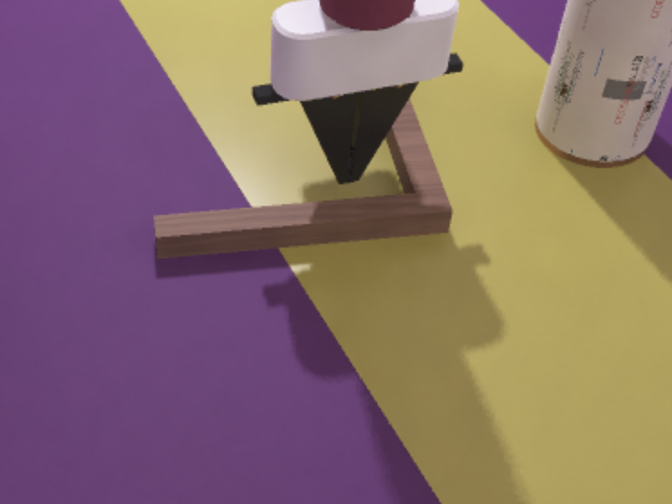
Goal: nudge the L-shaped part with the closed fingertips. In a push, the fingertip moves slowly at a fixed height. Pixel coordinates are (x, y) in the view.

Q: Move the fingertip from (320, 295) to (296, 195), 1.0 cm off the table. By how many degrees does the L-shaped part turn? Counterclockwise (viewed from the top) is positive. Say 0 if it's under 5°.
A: -13
